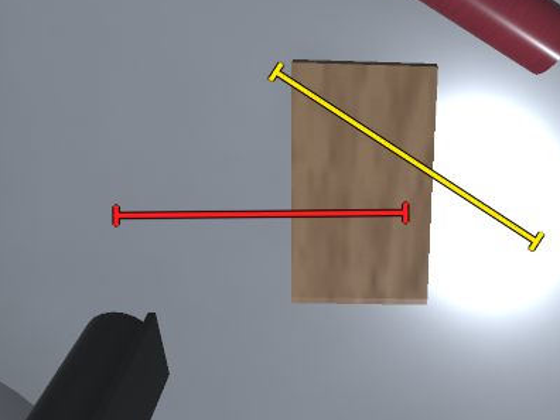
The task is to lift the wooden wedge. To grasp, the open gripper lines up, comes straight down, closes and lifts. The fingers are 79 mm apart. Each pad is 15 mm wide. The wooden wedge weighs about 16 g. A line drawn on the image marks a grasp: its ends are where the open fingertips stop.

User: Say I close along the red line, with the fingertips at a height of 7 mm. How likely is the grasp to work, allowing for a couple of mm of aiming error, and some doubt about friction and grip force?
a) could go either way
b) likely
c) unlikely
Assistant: c
